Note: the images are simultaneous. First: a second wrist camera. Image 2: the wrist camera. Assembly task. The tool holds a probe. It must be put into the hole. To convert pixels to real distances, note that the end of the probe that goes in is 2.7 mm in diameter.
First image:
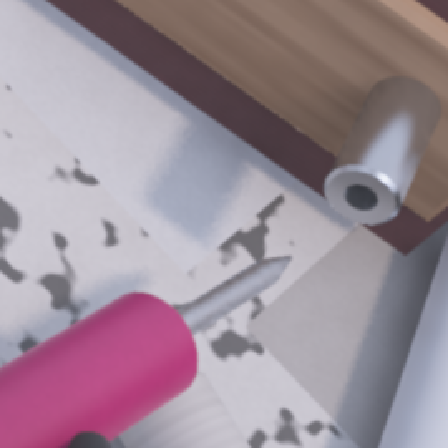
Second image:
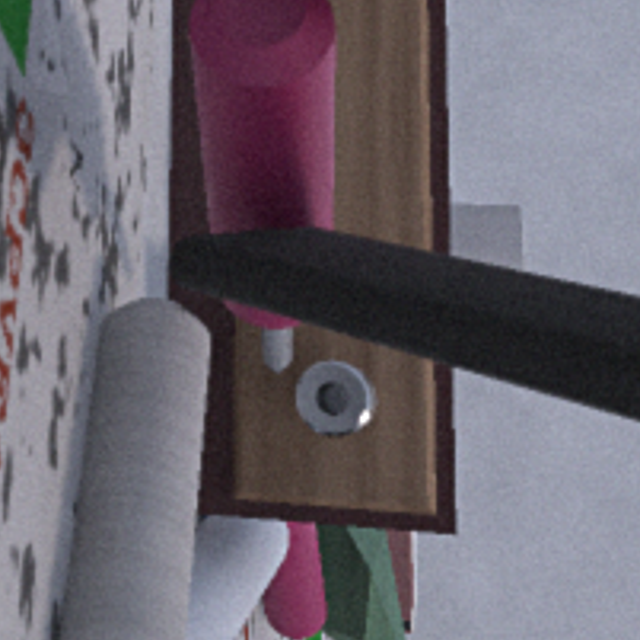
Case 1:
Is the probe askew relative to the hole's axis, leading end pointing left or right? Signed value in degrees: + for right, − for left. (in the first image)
+20
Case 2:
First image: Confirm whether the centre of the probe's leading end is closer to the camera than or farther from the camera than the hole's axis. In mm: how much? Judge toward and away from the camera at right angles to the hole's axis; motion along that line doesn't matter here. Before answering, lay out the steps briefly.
Leading end at (290, 256), hole at (360, 197)
Gap along the axis ≈ 7.3 mm
Pushed straight in, it lands at (314, 209)
Its miss has a component of 29.7 px farther from the camera
Scale that way ≈ 7.49 px/mm
Offset = 29.7 / 7.49 = 4.0 mm
Answer: farther, 4.0 mm
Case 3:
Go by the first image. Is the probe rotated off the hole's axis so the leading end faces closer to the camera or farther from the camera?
farther
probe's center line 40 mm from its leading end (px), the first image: (17, 428)
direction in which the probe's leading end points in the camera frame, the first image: [0.73, -0.34, 0.60]
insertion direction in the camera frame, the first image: [0.49, -0.63, 0.60]
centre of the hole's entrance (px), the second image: (332, 398)
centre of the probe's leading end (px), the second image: (277, 371)
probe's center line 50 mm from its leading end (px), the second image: (265, 116)
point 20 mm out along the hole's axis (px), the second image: (318, 398)
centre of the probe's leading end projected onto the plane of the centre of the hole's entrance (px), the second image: (284, 372)
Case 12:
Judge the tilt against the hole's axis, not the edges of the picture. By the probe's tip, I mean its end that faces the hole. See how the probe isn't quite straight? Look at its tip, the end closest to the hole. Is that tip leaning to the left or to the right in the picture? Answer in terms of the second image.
Left
